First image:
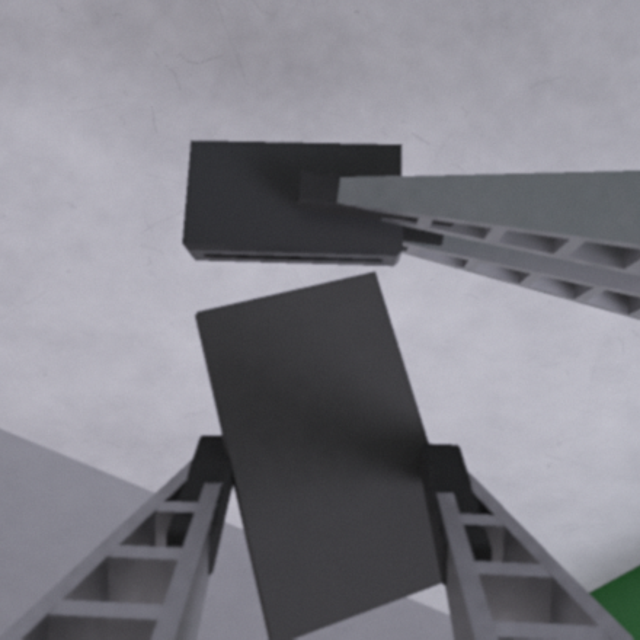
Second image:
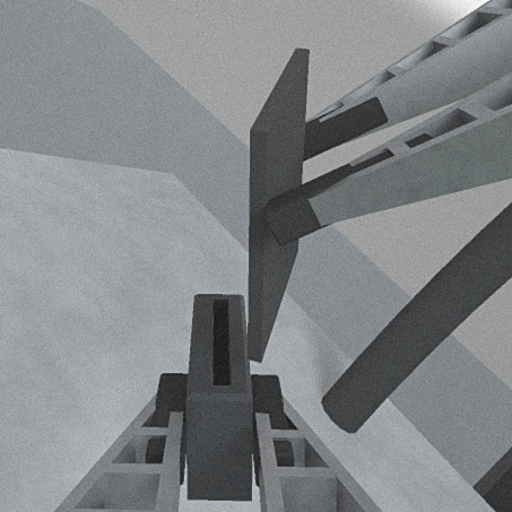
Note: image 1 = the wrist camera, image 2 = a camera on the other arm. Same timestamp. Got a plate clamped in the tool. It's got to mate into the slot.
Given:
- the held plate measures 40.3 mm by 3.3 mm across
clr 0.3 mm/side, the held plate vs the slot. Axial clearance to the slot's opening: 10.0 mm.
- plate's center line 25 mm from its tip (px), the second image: (278, 220)
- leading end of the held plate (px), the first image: (287, 292)
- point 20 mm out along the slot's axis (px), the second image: (220, 263)
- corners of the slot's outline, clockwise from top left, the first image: (203, 253), (382, 258), (381, 262), (206, 257)
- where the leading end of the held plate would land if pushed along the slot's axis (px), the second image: (274, 337)
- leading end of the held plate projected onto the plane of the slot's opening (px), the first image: (289, 245)
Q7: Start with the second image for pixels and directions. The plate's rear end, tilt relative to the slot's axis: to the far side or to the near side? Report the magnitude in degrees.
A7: 17.5° to the near side
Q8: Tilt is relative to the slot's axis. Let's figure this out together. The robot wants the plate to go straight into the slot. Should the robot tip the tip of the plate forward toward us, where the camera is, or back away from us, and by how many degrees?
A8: Forward toward us, 17.5 degrees.
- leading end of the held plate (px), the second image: (275, 300)
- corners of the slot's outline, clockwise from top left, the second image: (213, 299), (227, 299), (230, 384), (212, 384)
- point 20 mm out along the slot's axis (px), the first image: (289, 347)
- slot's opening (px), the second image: (221, 336)
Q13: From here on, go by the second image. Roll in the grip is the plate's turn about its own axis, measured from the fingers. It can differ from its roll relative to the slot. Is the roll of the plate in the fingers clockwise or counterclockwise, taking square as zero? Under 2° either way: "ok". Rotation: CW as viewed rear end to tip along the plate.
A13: clockwise
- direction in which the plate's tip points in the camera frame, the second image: [0.03, 0.89, 0.46]
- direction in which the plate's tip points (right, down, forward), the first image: [-0.26, -0.90, 0.35]
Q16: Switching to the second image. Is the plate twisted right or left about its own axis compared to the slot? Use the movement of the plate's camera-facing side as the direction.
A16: left
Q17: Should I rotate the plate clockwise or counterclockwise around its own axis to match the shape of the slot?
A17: counterclockwise
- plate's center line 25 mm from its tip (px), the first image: (320, 412)
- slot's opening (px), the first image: (292, 258)
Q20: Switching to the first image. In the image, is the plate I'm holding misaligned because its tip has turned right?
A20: No
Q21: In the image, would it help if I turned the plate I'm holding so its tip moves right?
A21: Yes
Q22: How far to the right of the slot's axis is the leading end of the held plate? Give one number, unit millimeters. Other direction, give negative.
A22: -0.9
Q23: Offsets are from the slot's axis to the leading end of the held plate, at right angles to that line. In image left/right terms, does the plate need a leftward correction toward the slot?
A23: No
